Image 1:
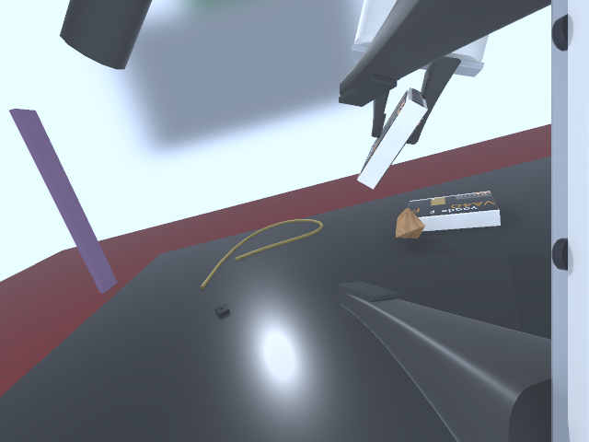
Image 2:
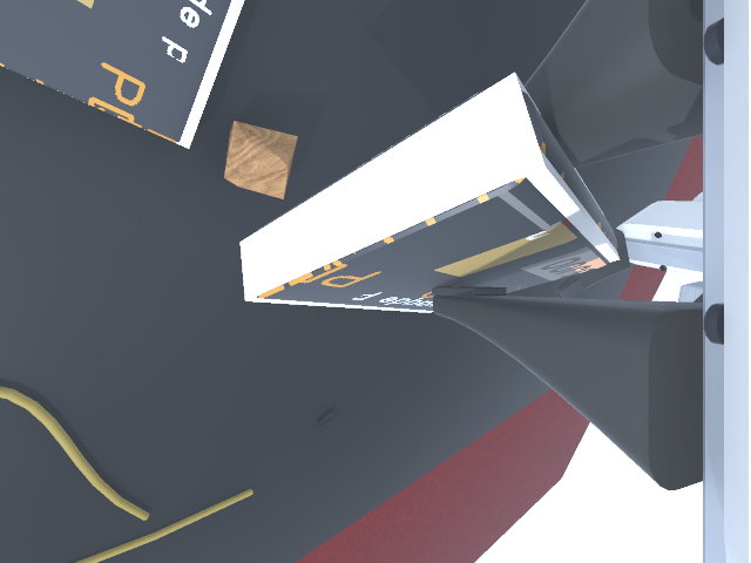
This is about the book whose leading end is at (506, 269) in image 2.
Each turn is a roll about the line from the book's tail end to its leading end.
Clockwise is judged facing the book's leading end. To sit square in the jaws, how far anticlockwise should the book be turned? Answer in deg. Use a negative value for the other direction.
16.6
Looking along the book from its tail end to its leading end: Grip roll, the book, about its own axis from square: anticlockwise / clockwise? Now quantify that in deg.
anticlockwise, 16.6°
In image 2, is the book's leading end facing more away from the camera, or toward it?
away
